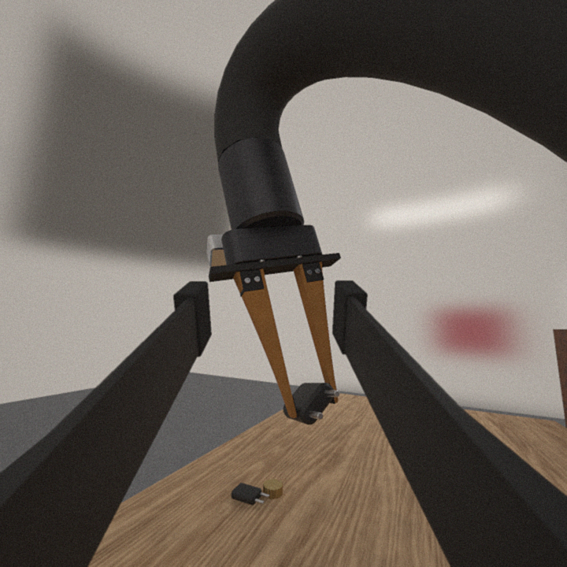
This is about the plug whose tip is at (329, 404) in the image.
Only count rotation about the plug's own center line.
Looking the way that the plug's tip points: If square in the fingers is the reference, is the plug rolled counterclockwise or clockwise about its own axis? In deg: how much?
31° clockwise
